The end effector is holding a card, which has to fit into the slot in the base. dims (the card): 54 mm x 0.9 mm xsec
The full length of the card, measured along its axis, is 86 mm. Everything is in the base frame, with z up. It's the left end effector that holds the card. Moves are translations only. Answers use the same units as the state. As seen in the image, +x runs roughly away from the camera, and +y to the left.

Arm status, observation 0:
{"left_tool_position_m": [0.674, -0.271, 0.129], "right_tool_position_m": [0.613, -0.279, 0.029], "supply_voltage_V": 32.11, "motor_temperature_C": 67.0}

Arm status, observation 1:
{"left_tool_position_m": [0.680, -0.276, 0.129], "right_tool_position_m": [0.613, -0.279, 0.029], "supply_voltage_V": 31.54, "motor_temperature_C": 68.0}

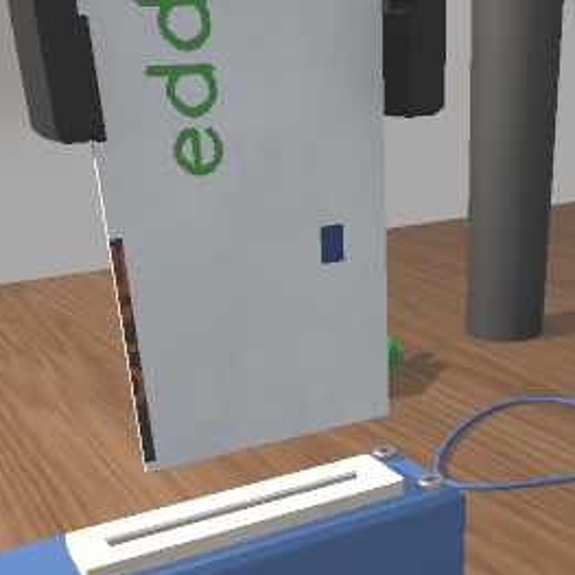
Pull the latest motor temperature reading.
68.0 C
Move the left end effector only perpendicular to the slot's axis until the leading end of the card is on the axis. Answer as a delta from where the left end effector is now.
[-0.004, 0.007, 0.000]
